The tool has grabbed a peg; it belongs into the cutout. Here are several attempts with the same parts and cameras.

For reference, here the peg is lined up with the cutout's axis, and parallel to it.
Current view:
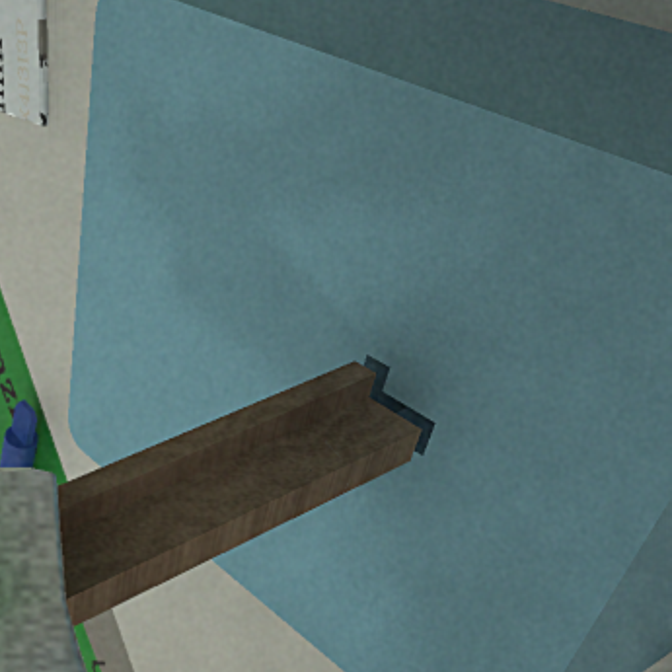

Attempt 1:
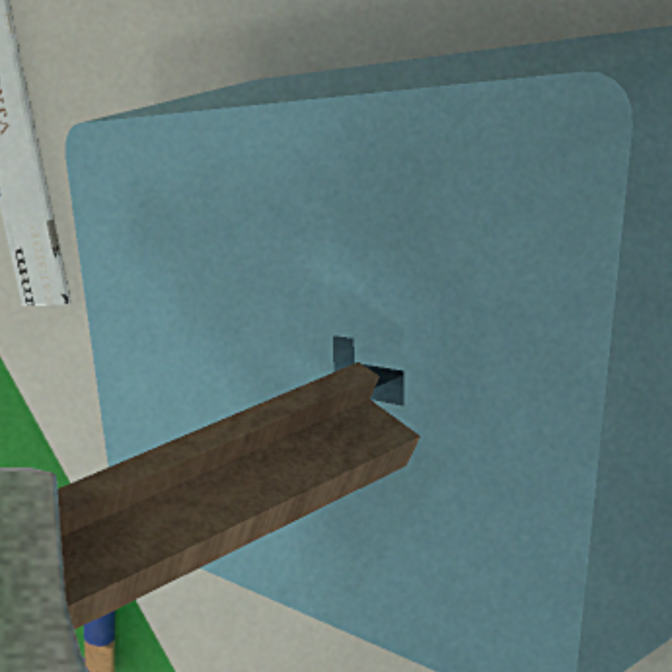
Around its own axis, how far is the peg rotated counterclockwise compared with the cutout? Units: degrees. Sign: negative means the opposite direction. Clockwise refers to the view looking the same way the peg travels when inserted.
-25
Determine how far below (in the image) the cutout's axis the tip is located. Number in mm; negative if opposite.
+5.2
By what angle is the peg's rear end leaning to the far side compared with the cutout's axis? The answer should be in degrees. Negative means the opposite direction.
0
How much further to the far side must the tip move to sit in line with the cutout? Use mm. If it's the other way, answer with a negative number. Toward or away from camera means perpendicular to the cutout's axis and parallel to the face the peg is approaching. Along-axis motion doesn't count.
+9.1

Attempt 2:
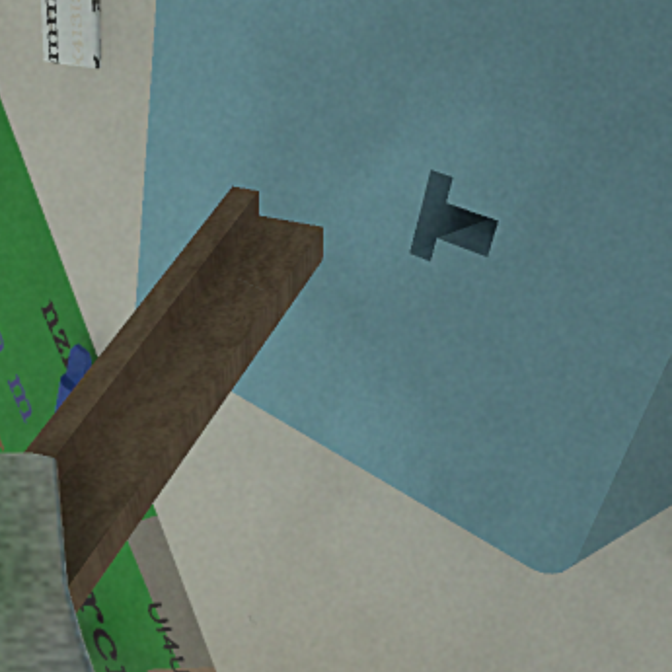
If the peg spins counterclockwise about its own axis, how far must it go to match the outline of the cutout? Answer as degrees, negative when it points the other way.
+1
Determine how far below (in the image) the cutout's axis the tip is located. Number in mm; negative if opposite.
-6.1
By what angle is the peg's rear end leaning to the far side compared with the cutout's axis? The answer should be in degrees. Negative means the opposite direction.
-7
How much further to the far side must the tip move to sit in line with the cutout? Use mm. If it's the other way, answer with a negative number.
+0.3

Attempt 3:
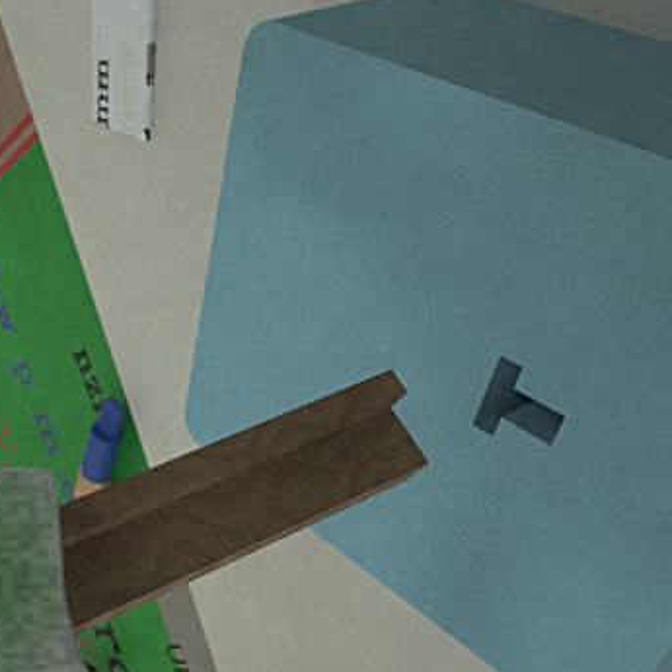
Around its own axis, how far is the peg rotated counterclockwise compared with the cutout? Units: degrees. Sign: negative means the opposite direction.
-26
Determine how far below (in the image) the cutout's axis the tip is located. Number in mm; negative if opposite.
-4.4
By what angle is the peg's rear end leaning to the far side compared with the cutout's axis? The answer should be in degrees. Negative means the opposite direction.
+2
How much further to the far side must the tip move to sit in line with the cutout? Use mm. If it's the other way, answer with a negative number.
+6.8
